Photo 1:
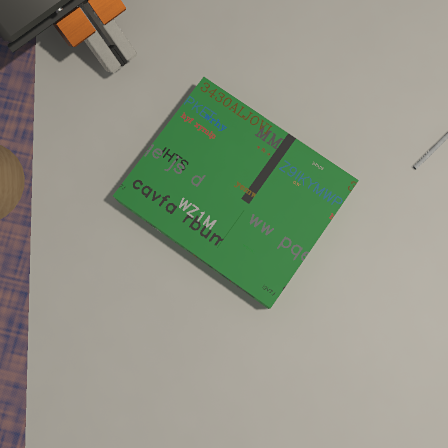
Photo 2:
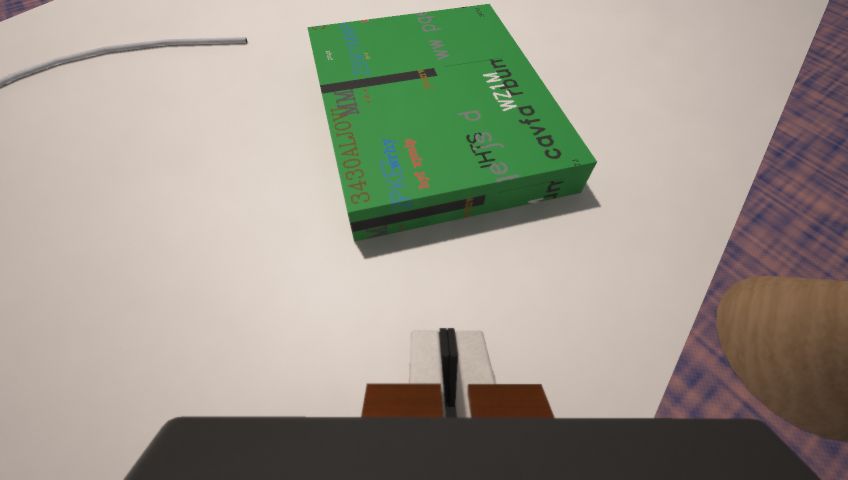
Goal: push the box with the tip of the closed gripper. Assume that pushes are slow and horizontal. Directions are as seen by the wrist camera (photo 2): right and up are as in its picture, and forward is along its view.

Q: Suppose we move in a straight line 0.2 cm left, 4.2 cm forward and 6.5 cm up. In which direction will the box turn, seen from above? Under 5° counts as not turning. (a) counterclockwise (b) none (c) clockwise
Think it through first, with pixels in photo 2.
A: The push goes from (445, 352) to (435, 181).
In photo 2, it goes mostly up.
The center of mass is at (432, 103).
The push's line passes through the center of mass.
Pushing up, through the center of mass, slides it with almost no turn.
Answer: b

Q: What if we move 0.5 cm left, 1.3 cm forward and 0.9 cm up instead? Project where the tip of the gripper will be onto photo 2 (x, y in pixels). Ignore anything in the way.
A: (430, 320)
